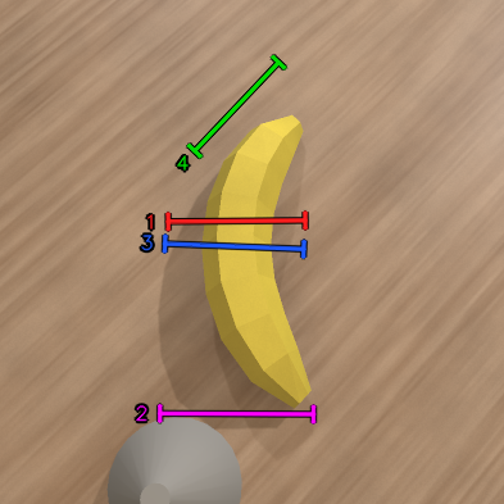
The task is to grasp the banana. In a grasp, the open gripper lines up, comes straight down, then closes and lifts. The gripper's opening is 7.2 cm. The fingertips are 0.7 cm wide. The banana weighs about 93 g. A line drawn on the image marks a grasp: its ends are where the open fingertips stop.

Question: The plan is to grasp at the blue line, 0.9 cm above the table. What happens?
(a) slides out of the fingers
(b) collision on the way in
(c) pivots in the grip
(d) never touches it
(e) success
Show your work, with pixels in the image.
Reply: Open fingertips: (165, 243) and (303, 249)
Way in: clear.
The fingers overlap it by 2.1 cm from their tips.
Width at the pads: 3.4 cm
Once gripped, the pads press on it head-on.
Weight: about 93 g
Center of mass: (251, 247), 0.7 cm horizontally from the middle of where it's gripped
The pads can hold that.
Answer: e
